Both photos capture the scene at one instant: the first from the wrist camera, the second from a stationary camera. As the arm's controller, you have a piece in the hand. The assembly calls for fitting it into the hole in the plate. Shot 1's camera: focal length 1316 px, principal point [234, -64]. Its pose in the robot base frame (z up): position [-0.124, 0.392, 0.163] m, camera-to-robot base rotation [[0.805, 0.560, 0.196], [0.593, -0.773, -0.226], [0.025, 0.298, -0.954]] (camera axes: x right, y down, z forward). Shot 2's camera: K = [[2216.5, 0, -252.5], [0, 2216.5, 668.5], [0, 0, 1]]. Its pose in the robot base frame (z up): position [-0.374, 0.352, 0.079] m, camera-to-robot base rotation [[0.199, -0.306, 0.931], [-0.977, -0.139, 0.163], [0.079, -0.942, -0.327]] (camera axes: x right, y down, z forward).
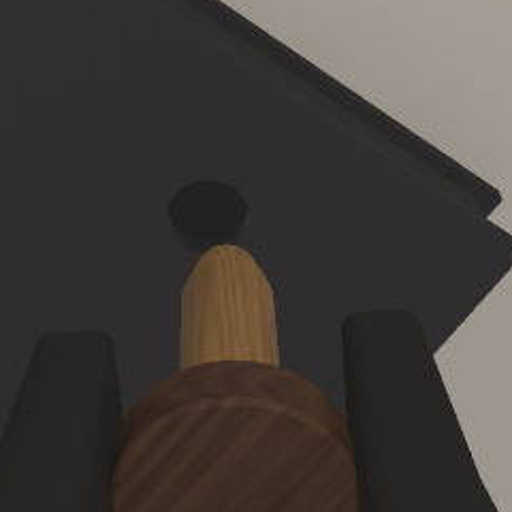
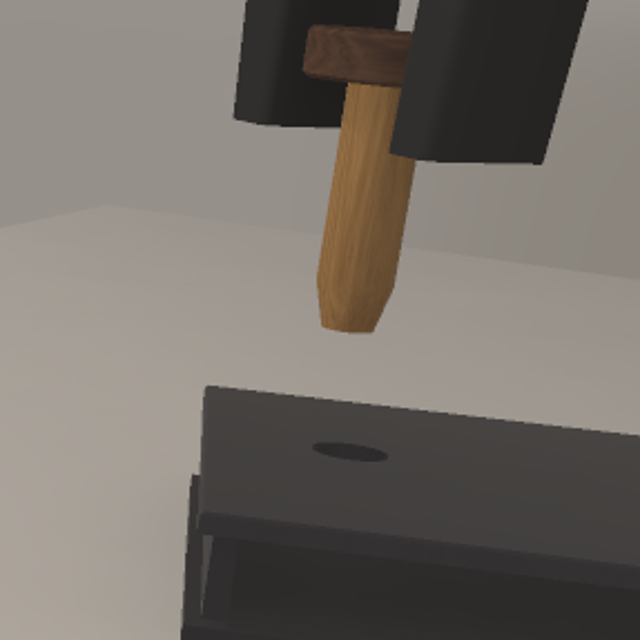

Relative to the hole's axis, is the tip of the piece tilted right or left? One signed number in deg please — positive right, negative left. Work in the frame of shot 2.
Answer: 0
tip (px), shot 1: [226, 270]
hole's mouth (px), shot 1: [207, 216]
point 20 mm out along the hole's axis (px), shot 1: [208, 308]
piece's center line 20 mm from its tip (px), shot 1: [230, 381]
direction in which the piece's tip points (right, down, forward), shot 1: [-0.03, -0.30, 0.95]
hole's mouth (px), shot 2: [350, 451]
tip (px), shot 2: [347, 328]
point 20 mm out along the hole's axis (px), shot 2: [375, 302]
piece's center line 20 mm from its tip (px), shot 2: [373, 173]
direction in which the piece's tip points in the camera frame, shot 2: [-0.08, 0.94, 0.33]
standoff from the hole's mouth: 16.1 mm
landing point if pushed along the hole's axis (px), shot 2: [327, 448]
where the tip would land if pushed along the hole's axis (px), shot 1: [223, 200]
